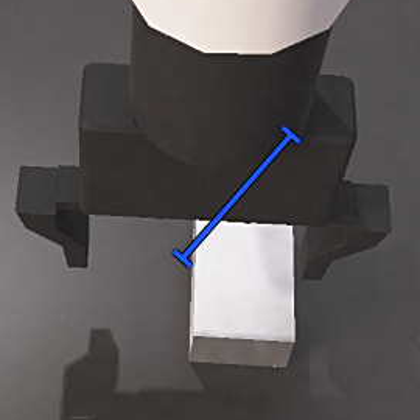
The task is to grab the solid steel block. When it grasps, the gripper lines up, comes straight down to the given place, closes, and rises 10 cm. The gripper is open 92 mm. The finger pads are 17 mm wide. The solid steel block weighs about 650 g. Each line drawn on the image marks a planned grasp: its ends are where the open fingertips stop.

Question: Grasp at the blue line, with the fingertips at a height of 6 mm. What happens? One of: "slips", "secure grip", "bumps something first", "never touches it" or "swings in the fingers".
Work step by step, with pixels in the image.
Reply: Open fingertips: (182, 258) and (291, 134)
Way in: a finger hits the solid steel block at (199, 246).
Answer: bumps something first
